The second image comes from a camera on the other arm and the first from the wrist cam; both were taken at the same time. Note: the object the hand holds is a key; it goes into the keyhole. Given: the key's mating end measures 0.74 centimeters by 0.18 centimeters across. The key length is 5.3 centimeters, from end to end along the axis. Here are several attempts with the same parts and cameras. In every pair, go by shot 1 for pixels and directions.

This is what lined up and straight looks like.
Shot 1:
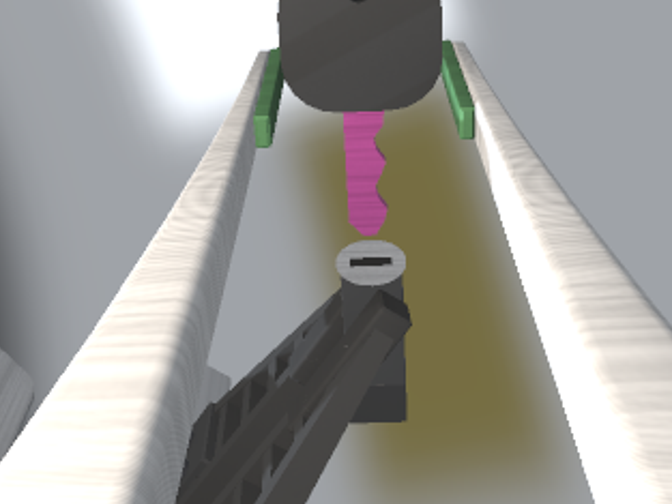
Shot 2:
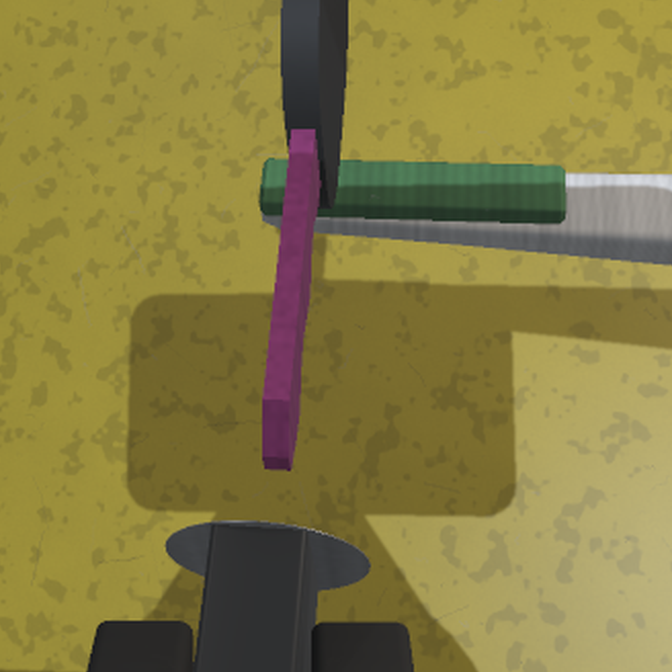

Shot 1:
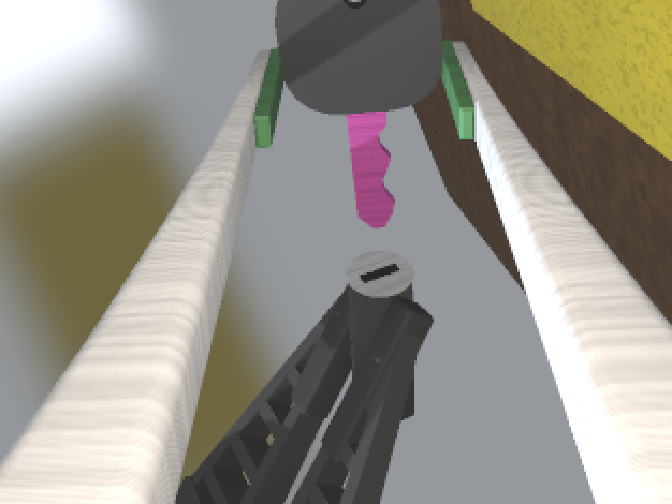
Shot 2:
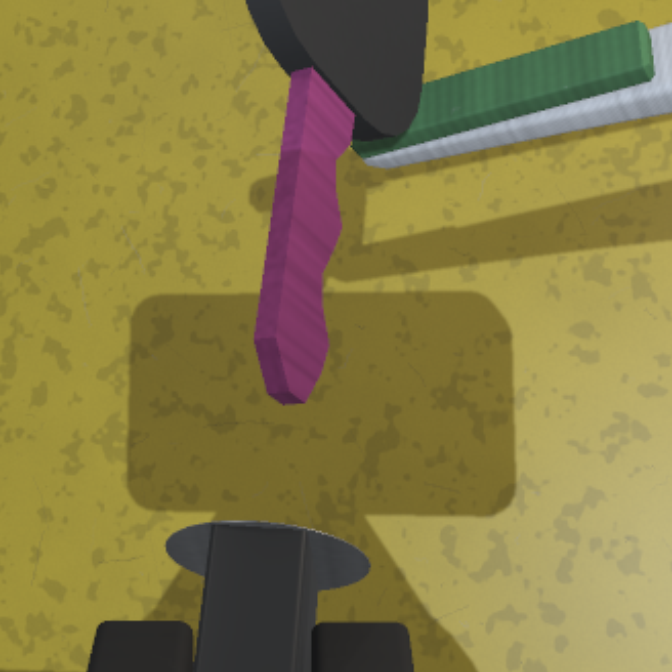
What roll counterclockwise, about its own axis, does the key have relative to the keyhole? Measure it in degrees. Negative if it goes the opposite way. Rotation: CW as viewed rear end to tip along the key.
-25
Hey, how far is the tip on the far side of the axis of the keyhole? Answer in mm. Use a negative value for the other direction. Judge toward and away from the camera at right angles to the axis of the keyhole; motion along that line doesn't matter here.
-0.2
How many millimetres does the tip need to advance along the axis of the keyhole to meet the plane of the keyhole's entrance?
11.4 mm

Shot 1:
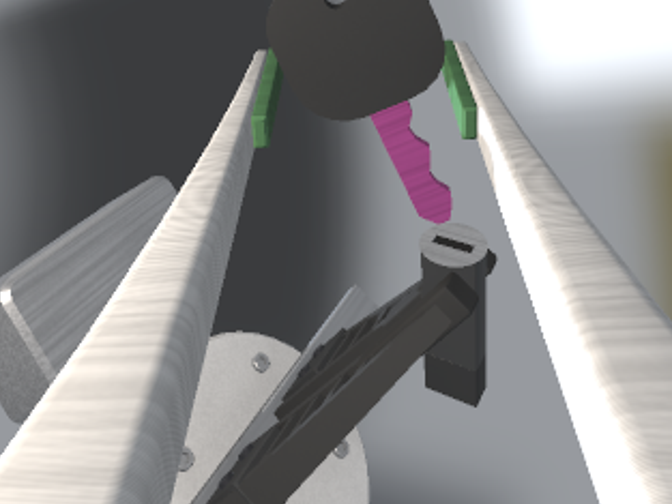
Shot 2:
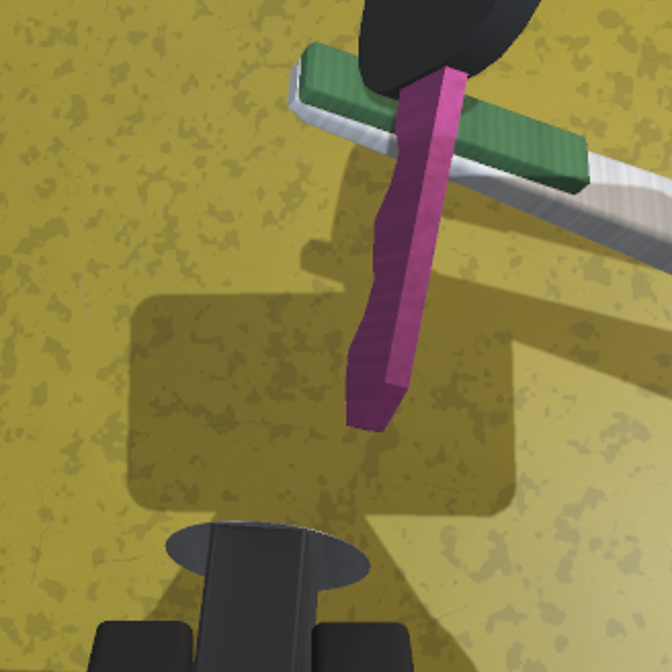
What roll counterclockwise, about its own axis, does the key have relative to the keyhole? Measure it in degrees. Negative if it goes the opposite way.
29
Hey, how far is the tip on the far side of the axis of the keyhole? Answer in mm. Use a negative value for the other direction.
-5.5
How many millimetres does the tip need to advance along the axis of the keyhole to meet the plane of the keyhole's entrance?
9.7 mm

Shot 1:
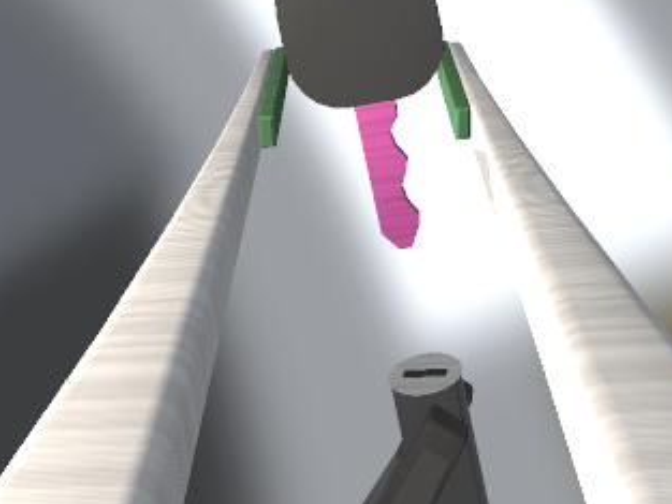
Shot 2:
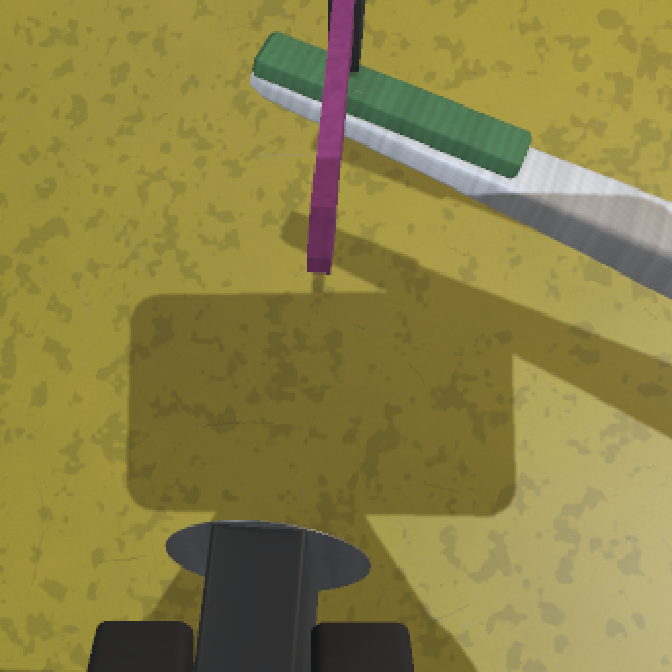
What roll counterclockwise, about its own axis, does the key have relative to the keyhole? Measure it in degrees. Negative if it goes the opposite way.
4
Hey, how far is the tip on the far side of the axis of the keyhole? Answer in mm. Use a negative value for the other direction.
-2.0
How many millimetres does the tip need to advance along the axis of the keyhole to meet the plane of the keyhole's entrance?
23.5 mm

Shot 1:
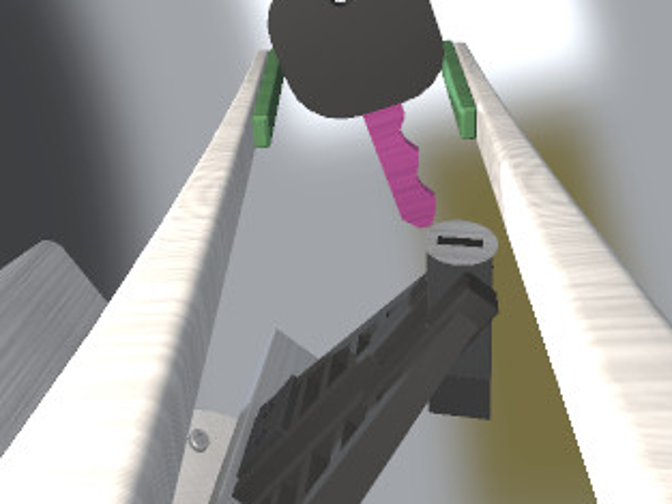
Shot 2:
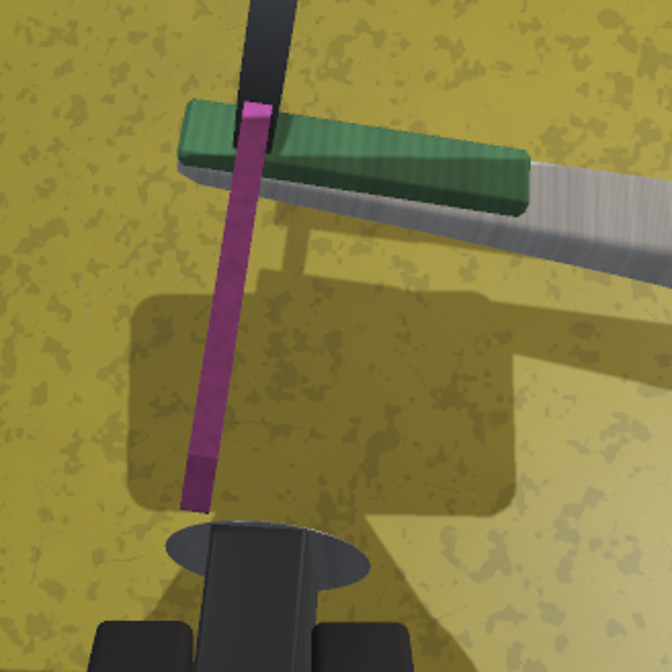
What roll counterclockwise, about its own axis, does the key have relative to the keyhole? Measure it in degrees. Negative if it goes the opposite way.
11
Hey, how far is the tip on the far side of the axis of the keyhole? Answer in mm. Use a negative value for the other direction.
4.4
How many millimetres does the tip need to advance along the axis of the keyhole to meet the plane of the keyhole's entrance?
0.5 mm
